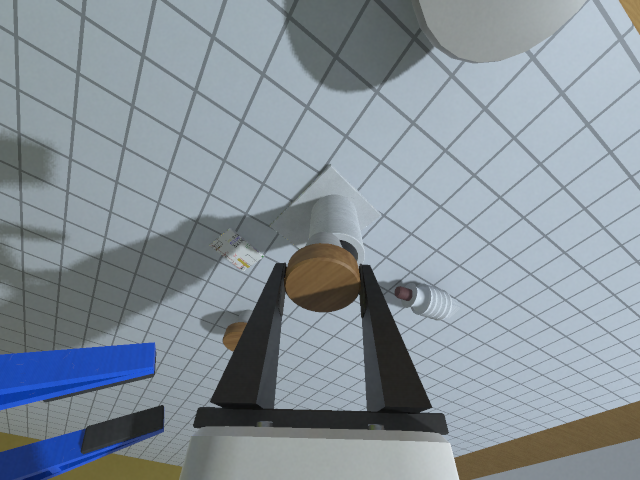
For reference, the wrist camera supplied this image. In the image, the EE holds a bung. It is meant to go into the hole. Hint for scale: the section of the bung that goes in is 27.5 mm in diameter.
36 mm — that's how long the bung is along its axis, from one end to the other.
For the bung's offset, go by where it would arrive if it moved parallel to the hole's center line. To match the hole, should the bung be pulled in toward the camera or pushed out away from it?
Pushed out

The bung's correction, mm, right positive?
7.4 mm

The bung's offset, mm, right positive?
-7.4 mm

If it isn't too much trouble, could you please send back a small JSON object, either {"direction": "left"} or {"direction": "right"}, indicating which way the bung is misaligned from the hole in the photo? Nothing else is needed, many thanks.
{"direction": "left"}
